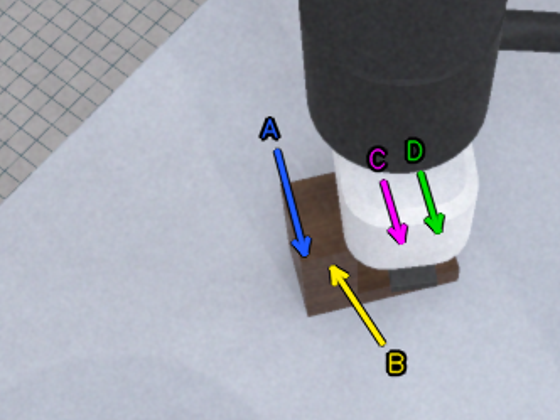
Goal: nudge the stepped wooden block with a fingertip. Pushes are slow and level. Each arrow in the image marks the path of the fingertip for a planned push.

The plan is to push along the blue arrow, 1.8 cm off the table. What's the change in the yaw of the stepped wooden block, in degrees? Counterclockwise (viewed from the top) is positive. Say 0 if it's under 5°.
41
